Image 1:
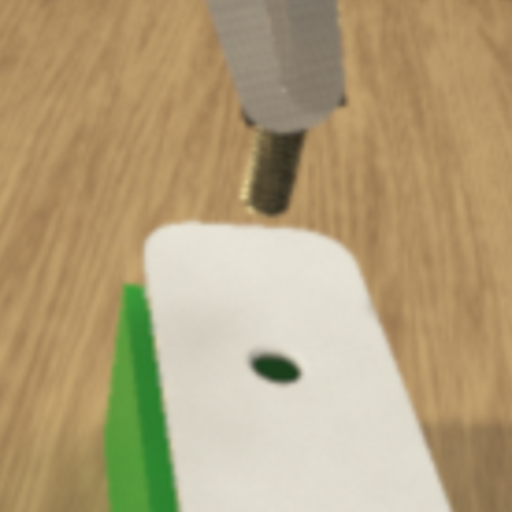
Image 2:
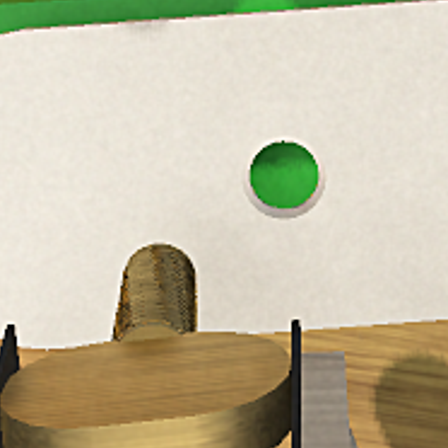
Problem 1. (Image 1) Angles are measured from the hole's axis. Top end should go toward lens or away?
away

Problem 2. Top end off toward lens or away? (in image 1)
toward

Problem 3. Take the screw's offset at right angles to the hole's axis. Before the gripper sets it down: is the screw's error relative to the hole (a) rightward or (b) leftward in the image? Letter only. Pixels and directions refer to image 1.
b

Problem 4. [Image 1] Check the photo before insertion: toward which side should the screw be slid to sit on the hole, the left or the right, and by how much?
The right, 9.5 mm

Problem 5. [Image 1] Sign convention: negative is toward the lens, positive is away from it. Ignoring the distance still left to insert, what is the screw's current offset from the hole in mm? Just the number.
14.2
